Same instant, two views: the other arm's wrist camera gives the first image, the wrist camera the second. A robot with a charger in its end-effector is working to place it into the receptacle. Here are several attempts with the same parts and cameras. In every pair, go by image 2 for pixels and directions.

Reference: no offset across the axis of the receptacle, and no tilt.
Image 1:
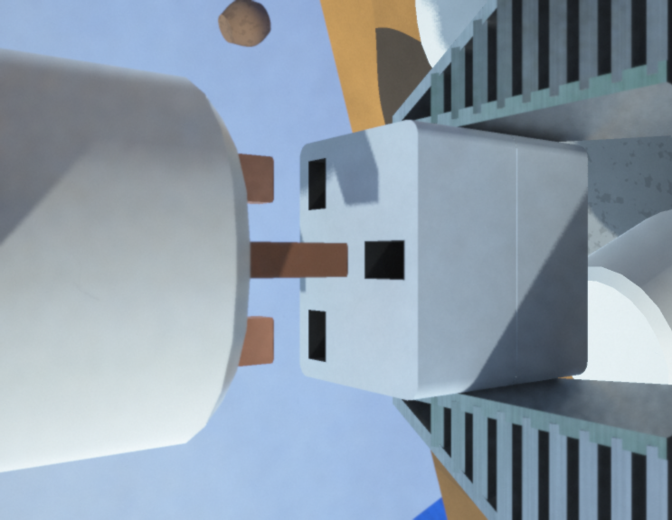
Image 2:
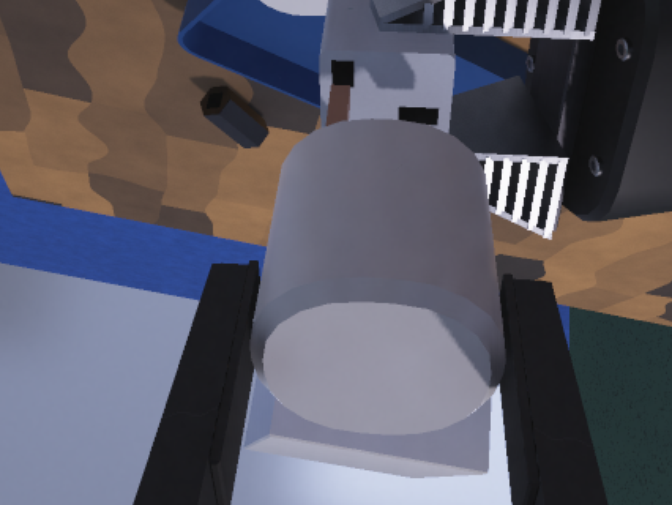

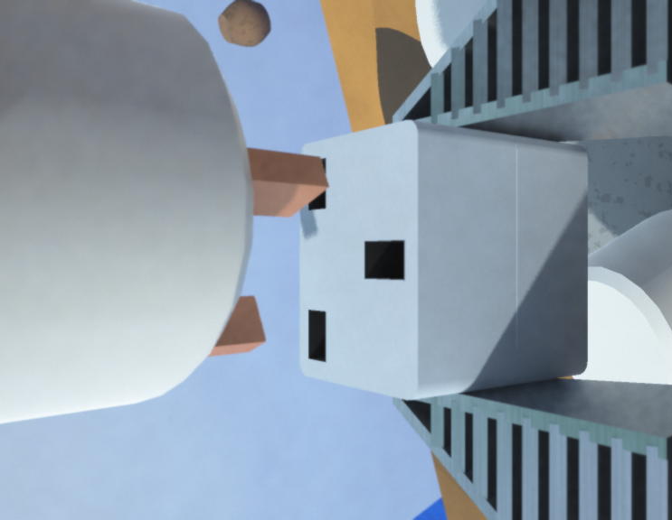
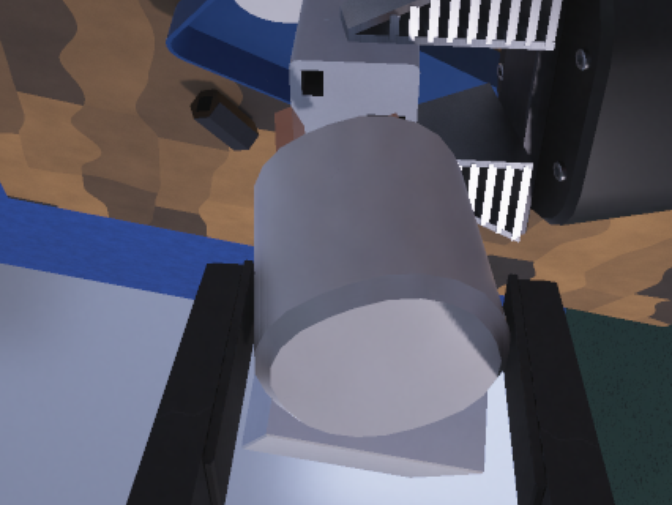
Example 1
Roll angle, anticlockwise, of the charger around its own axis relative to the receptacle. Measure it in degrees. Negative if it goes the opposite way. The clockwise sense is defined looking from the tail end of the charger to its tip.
24
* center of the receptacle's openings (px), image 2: (353, 122)

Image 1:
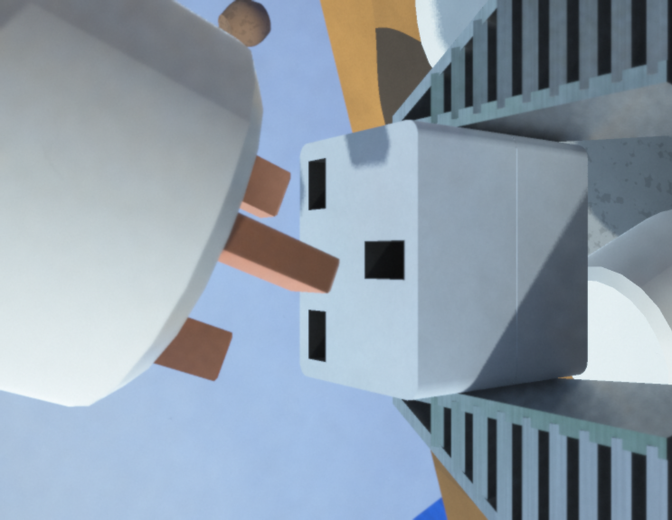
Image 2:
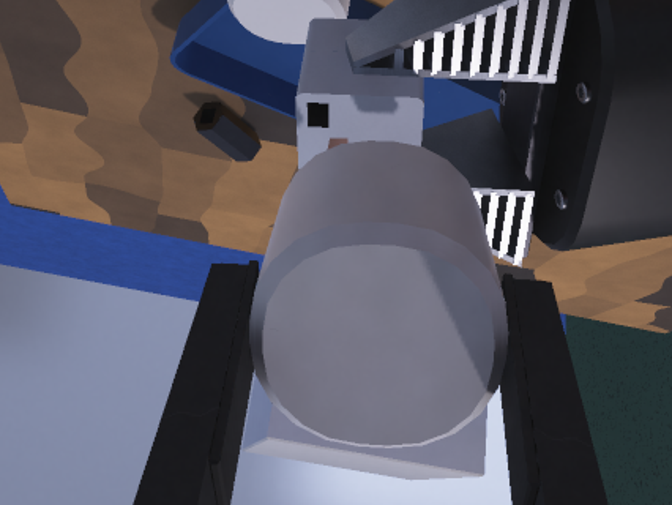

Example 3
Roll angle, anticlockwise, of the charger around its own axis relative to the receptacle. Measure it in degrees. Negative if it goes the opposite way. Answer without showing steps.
0
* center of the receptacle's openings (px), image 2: (358, 152)

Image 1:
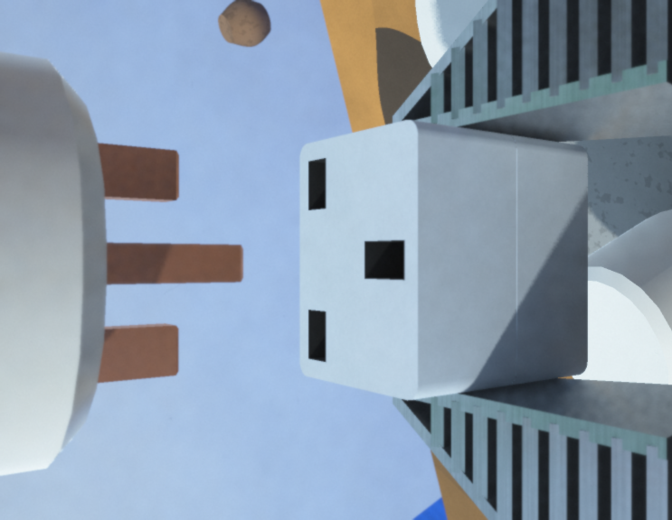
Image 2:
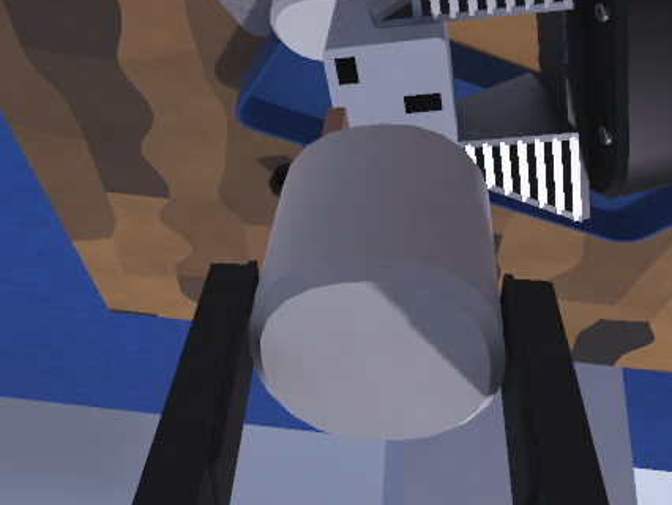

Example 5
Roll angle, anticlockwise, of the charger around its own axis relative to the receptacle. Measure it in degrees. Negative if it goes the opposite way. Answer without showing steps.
0
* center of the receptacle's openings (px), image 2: (392, 106)

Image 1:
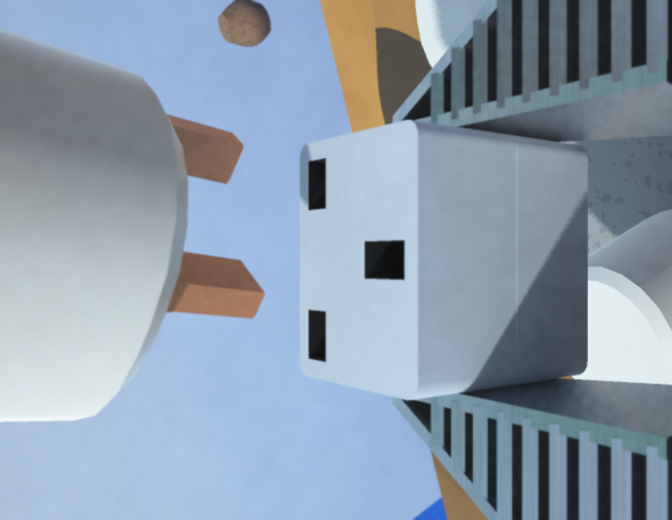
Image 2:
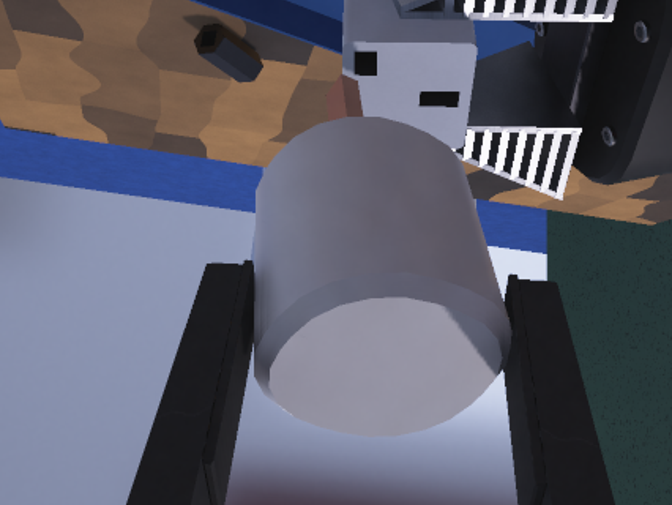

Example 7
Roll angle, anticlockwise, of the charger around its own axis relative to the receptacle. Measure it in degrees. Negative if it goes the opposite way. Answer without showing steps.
-31
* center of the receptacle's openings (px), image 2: (406, 98)
